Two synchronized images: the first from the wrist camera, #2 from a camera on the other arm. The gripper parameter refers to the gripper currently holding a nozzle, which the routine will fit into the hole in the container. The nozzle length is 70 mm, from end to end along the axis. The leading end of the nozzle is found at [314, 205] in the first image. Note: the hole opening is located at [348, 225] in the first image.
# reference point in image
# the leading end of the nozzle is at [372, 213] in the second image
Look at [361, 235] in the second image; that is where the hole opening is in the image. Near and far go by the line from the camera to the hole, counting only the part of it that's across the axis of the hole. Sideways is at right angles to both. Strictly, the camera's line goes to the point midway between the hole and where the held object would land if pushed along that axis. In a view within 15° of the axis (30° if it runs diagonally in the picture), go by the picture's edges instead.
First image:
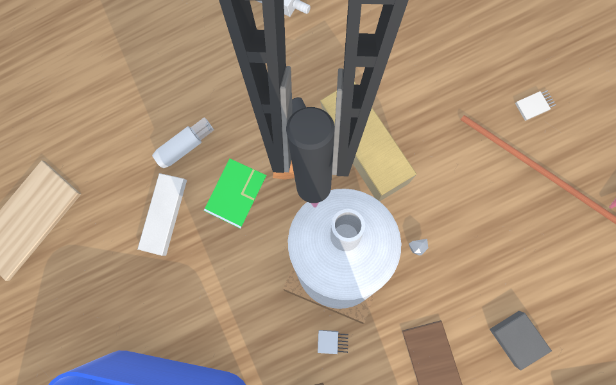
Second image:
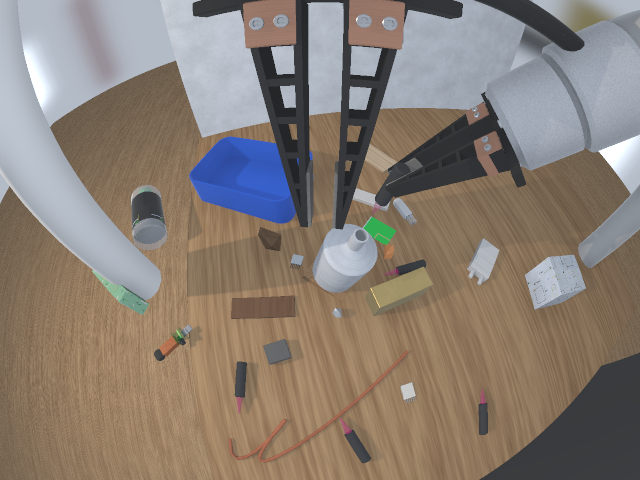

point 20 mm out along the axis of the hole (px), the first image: [351, 213]
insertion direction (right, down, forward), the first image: [0.04, 0.34, 0.94]
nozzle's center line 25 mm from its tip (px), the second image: [382, 199]
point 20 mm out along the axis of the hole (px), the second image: [367, 226]
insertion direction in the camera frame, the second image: [-0.18, 0.42, 0.89]
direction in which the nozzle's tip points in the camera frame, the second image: [-0.18, 0.42, 0.89]
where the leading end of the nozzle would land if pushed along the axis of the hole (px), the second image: [365, 223]
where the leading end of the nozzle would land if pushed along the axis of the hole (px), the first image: [315, 218]
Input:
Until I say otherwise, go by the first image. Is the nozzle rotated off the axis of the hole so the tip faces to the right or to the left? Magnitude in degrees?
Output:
0°
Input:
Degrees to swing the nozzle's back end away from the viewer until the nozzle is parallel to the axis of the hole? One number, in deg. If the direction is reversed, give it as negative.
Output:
0
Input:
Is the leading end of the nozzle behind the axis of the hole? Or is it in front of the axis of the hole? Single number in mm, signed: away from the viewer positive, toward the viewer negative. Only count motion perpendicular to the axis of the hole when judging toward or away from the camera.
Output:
+2
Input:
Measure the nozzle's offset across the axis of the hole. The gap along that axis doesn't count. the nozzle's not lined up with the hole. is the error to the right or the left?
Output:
to the left
